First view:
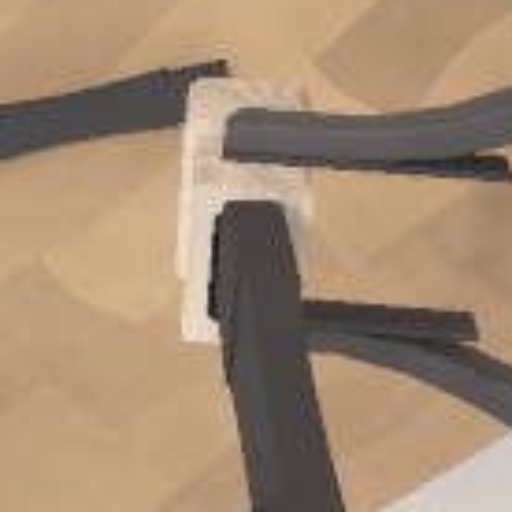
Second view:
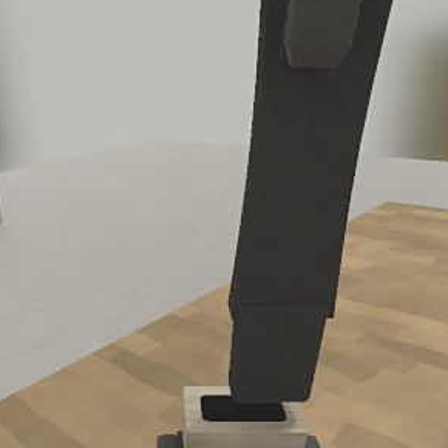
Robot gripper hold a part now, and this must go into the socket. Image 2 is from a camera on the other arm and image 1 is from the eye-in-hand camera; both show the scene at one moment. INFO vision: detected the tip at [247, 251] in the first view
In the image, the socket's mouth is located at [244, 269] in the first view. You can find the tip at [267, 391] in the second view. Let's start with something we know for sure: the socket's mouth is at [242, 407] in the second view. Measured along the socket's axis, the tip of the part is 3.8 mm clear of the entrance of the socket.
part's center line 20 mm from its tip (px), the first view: [262, 335]
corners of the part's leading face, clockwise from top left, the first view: [224, 199], [281, 201], [270, 300], [215, 298]
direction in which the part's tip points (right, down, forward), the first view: [0.01, -0.55, 0.84]
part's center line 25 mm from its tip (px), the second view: [285, 264]
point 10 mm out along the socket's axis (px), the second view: [247, 362]
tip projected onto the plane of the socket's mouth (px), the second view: [264, 407]
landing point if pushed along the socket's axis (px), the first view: [247, 238]
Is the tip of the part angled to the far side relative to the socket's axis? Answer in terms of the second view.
yes
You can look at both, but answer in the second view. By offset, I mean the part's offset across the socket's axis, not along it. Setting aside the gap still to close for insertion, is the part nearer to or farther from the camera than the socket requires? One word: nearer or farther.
farther
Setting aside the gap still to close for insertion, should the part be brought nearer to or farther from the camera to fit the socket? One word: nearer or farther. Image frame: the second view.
nearer
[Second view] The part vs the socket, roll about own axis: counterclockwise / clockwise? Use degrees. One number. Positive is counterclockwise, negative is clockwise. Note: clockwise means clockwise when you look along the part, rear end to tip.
0
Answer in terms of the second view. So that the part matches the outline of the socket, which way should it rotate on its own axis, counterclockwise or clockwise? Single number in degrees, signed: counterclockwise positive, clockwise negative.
0
